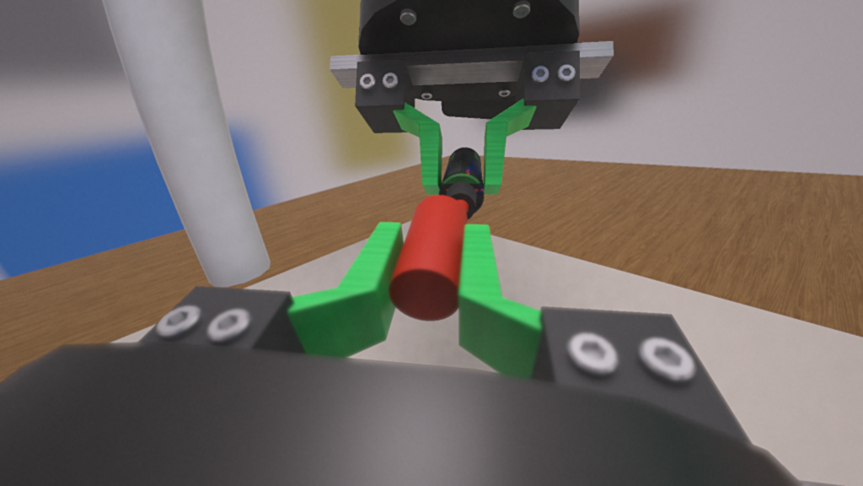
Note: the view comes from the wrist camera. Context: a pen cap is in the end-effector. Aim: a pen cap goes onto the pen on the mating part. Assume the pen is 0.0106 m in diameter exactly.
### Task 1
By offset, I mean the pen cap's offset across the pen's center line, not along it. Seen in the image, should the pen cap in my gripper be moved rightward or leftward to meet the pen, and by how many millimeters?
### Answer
Rightward, 5.2 mm

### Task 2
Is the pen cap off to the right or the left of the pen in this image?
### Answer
The left

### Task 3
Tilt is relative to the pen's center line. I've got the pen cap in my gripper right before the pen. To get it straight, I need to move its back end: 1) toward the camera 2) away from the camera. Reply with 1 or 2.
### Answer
1

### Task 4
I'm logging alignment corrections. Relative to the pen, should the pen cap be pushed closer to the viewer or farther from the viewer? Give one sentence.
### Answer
It should be pushed farther from the viewer.

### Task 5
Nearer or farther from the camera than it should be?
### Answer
nearer
